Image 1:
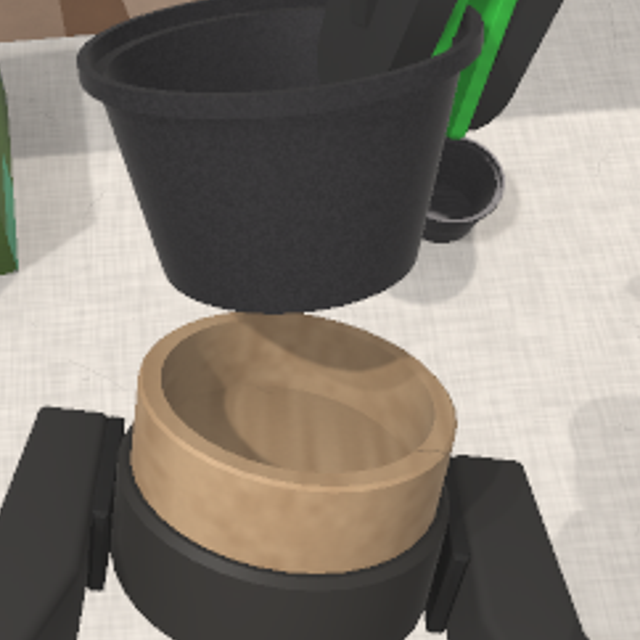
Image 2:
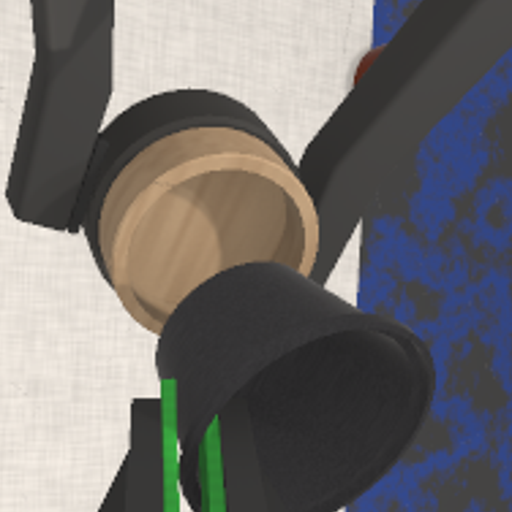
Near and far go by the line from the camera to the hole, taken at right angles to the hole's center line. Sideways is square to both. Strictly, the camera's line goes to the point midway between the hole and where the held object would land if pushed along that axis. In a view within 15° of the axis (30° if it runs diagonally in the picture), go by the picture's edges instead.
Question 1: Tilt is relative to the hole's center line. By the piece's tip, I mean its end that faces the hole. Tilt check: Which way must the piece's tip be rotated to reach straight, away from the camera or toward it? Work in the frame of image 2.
The tip must be rotated 9° away from the camera.
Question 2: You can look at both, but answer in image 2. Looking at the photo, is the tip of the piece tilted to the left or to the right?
To the left.
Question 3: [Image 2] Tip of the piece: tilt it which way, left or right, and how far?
7° to the right
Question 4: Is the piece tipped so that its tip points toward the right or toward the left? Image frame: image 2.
Its tip points toward the left.
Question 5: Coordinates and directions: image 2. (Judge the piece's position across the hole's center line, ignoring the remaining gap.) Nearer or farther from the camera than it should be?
farther
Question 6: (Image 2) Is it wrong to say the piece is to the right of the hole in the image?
Yes
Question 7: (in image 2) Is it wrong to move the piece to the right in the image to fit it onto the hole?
No
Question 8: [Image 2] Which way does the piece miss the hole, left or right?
left
